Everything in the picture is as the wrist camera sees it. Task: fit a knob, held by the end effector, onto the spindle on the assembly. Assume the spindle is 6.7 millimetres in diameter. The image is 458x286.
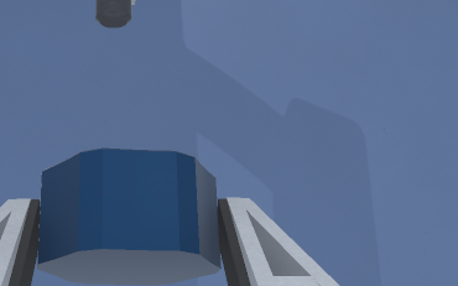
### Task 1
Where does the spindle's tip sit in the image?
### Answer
(113, 22)
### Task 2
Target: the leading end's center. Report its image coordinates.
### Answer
(128, 176)
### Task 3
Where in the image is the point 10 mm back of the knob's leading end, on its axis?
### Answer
(128, 232)
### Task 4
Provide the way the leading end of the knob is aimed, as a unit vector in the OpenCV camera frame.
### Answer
[0.00, -0.90, 0.44]
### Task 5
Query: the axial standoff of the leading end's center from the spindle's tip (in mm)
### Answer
28.5
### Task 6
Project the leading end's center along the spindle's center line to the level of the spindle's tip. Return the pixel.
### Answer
(127, 28)
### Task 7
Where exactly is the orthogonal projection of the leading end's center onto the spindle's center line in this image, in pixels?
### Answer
(113, 173)
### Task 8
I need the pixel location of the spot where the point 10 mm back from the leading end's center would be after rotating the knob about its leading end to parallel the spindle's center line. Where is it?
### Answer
(128, 234)
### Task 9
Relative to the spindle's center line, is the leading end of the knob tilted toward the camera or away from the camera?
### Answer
away
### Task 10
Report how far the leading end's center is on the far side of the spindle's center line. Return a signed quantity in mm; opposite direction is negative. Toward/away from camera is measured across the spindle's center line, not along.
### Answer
+2.8
